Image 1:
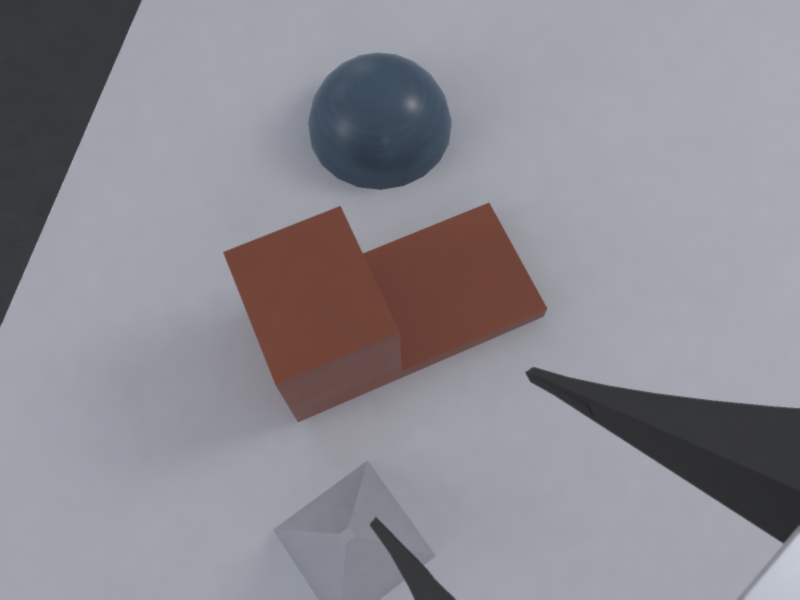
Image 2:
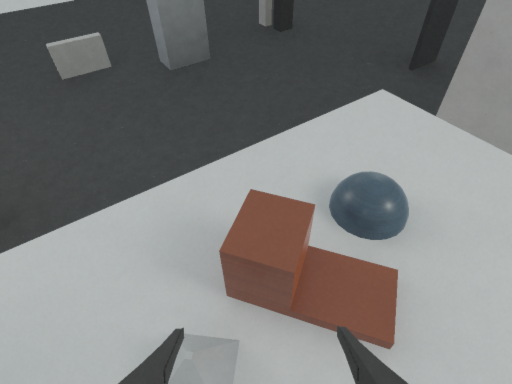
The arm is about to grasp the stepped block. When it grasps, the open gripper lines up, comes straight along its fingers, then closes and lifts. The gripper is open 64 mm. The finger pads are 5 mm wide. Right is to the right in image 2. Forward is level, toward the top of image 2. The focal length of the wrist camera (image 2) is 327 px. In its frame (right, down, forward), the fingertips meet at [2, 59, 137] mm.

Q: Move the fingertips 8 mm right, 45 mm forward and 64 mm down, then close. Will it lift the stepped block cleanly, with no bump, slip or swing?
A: No.

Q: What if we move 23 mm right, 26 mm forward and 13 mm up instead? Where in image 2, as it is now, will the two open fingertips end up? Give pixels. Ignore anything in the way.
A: [239, 261] and [383, 259]

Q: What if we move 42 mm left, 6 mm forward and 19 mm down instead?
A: [104, 335] and [239, 334]

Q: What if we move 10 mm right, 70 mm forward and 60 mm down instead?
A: [228, 264] and [320, 262]

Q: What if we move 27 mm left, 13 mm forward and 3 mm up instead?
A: [126, 299] and [271, 297]

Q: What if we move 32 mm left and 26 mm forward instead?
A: [126, 277] and [260, 276]

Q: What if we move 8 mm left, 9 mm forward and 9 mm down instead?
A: [172, 319] and [312, 318]

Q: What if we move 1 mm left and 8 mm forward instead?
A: [183, 314] and [330, 312]

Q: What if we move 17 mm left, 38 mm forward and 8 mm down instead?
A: [164, 264] and [288, 263]
